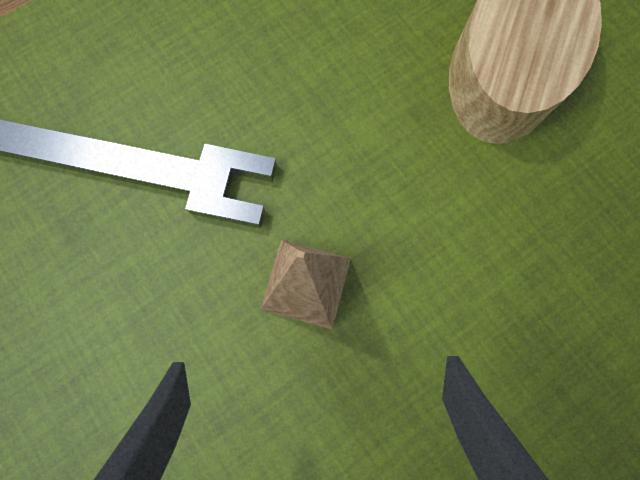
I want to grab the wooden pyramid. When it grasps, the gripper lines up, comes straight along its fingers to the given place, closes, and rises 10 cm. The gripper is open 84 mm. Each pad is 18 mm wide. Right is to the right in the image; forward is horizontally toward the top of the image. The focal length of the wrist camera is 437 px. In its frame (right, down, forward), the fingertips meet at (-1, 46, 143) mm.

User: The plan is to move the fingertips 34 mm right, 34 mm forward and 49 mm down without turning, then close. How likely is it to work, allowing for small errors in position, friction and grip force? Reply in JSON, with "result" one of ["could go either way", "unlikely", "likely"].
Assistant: {"result": "unlikely"}
